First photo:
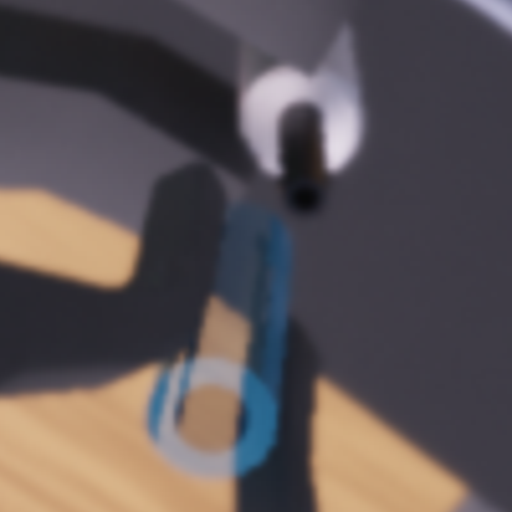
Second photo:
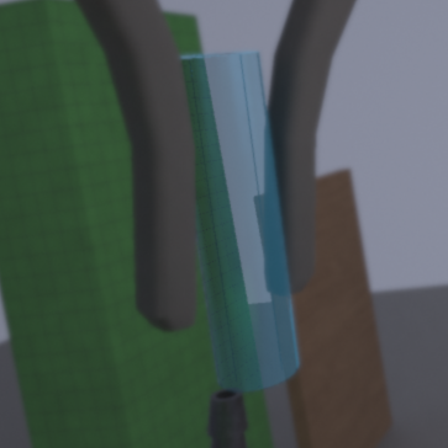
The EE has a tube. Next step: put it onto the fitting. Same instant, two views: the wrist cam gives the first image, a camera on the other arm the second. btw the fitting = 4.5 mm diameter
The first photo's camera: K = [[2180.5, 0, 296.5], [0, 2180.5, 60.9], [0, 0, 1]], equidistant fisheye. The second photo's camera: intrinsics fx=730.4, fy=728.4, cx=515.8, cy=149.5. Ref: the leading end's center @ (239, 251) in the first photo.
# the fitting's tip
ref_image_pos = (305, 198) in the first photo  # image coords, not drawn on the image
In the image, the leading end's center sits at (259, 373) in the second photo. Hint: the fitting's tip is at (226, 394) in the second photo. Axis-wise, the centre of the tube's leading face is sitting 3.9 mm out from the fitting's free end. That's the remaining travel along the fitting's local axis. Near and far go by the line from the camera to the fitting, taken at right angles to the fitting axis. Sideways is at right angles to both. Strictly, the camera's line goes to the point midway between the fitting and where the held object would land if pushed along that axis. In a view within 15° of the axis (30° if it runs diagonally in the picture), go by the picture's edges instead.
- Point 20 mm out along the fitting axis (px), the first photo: (311, 301)
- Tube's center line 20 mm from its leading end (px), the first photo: (224, 338)
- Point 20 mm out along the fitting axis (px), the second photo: (218, 224)
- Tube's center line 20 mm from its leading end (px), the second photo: (235, 198)
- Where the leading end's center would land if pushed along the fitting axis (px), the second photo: (260, 407)
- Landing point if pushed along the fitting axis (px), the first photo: (239, 232)
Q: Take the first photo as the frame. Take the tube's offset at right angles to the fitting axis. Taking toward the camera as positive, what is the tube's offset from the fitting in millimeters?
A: -2.8 mm
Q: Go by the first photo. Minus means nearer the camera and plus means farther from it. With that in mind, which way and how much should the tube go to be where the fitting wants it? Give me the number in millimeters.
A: -2.8 mm
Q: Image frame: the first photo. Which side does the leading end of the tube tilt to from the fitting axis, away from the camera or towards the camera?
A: Away
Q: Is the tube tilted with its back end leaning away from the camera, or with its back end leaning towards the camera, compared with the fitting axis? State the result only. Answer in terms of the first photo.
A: Towards
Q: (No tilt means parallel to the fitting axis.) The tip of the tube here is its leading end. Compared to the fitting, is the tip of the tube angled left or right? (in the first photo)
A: Right.
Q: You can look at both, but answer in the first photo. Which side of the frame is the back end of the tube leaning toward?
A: Left
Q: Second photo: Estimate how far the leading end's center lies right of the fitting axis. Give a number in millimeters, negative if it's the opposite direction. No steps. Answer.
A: 3.6
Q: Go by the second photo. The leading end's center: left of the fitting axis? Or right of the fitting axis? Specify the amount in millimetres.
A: 3.6 mm right
